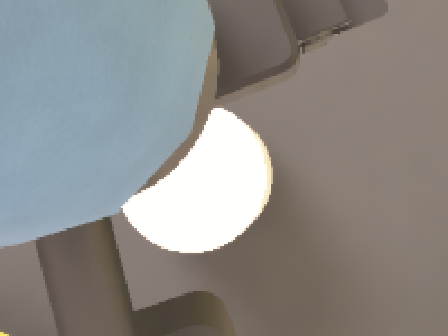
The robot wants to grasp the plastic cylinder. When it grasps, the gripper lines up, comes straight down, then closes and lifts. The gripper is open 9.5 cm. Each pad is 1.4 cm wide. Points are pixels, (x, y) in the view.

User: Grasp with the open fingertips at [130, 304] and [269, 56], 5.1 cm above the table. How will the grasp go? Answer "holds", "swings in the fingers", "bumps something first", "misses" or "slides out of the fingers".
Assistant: holds
